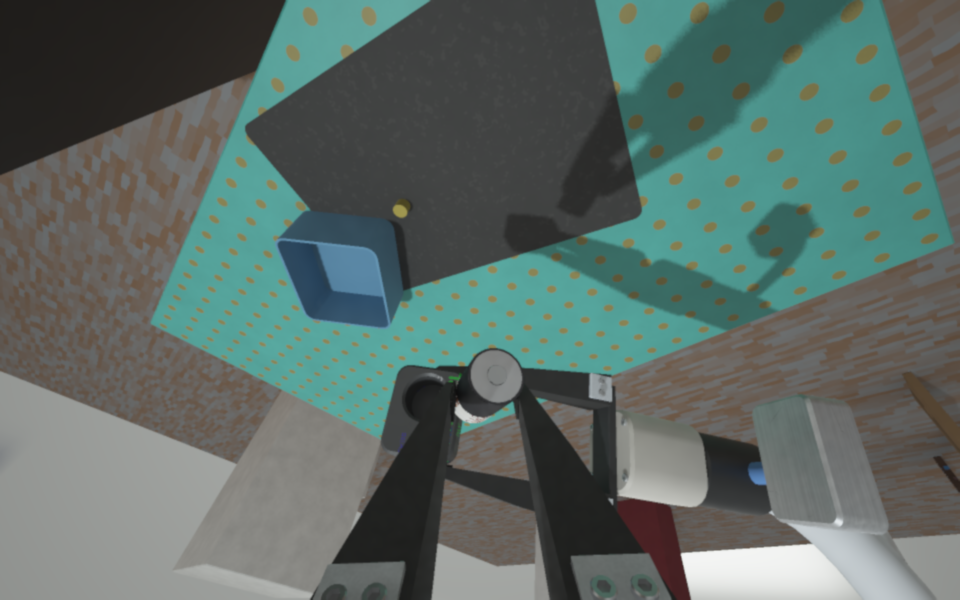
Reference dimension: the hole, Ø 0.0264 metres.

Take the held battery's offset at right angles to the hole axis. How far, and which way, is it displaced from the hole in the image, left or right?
29.0 mm right
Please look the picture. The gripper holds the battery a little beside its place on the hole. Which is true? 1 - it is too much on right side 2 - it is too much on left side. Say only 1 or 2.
1
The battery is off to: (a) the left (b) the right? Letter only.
b
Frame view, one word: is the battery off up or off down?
down
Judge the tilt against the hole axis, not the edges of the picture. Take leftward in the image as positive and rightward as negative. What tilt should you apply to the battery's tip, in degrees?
-14°
